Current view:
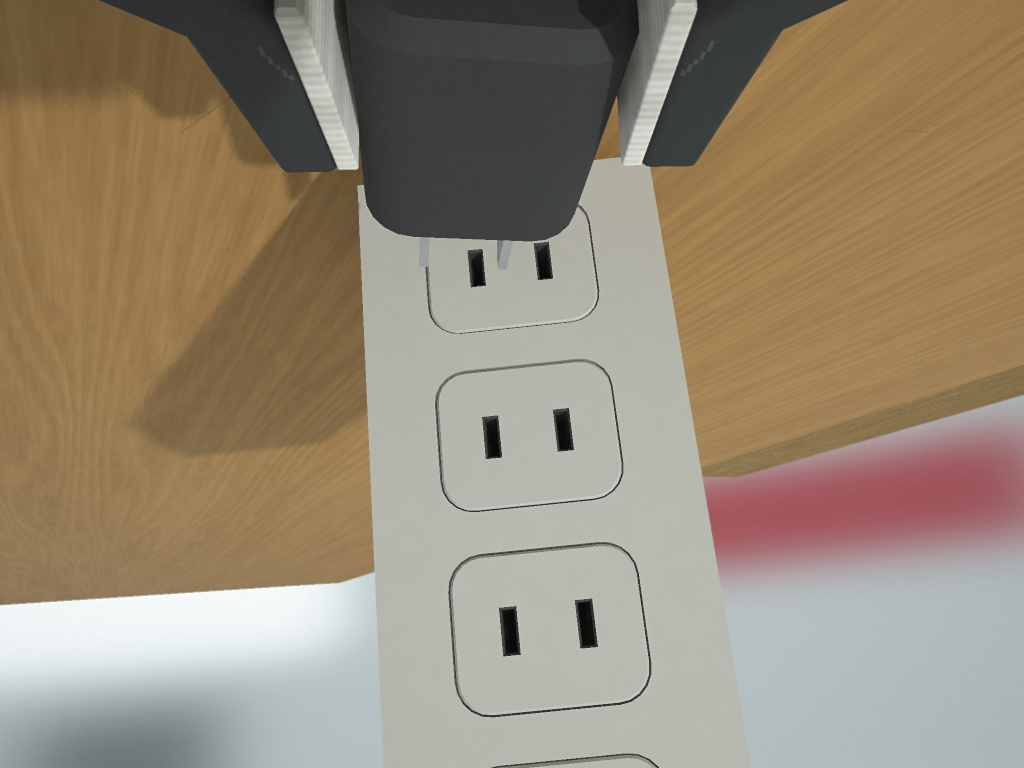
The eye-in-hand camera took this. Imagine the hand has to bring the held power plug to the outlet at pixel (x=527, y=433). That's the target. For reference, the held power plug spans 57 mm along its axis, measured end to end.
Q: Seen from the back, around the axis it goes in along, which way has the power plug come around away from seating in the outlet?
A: Clockwise

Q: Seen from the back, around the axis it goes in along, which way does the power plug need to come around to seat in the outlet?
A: Counterclockwise

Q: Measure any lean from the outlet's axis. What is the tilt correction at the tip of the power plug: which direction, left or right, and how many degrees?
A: Right, 10°

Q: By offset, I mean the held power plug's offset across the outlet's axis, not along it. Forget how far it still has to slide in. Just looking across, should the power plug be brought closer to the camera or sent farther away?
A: closer

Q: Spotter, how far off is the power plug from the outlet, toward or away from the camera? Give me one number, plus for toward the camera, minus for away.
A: -27.5 mm

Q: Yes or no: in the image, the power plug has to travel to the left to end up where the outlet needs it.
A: No

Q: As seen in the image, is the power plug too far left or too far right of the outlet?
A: Too far left

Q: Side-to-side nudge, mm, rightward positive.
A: 5.4 mm

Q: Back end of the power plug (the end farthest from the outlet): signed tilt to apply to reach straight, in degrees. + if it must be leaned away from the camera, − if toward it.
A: -2°

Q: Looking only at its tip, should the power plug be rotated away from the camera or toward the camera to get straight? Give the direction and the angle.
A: Away from the camera, 2°

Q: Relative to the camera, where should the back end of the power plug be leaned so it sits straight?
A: Toward the camera
